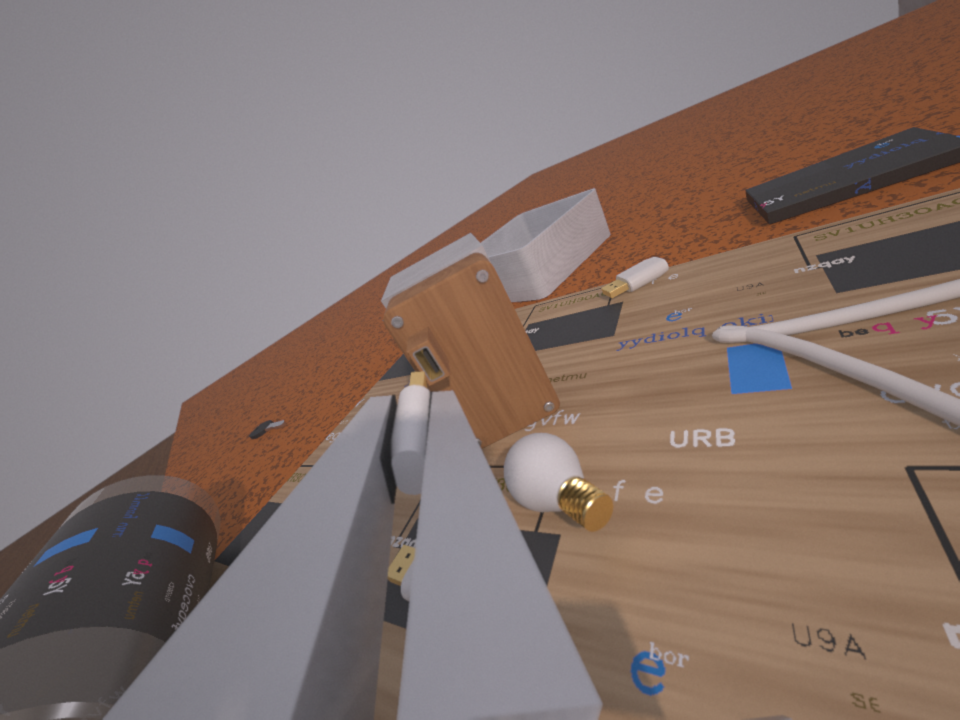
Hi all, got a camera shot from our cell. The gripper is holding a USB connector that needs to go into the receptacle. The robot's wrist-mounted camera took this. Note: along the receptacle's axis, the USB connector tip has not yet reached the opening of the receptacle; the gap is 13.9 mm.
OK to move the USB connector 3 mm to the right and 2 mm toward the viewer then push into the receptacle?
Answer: No. Swing the USB connector's tail end 2° to the right and 8° toward the viewer, pivoting on its tip. Twist it 24° anticlockwise, as seen from its tail end. Then make that move, and push it straight in.

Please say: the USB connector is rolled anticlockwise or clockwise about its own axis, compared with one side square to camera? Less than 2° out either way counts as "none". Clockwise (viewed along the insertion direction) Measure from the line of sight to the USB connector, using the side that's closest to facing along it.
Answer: anticlockwise

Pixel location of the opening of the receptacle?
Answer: (428, 364)

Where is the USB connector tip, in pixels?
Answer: (420, 386)

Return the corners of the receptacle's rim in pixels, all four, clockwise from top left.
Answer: (413, 353), (426, 347), (443, 374), (431, 380)

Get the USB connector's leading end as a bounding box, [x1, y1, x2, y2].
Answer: [410, 371, 428, 401]

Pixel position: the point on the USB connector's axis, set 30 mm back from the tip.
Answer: (413, 450)

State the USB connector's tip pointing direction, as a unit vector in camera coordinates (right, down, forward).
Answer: [-0.07, -0.52, 0.85]

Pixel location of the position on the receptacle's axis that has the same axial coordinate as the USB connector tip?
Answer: (428, 381)

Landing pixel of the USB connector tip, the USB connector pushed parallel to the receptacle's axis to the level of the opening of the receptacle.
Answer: (420, 368)
